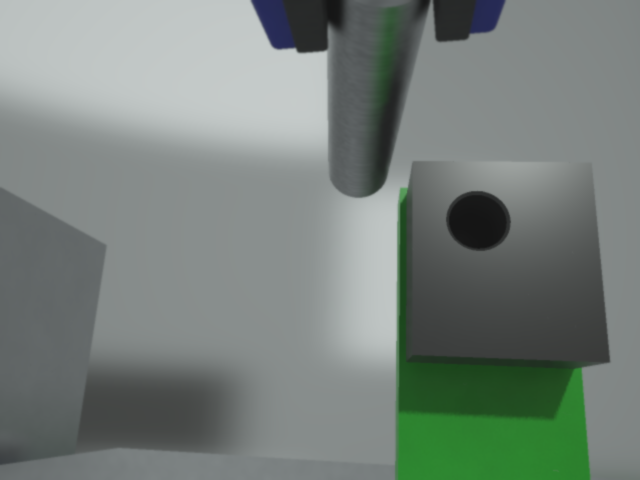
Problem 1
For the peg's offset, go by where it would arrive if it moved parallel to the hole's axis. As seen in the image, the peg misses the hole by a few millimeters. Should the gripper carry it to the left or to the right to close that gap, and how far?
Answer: To the right, 41.2 mm
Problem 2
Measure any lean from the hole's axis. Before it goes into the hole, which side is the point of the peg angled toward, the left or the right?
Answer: It's angled toward the left.
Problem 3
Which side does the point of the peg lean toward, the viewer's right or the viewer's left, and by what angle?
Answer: The viewer's left, 3°
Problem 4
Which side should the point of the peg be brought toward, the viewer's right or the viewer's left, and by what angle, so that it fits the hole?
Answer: The viewer's right, 3°
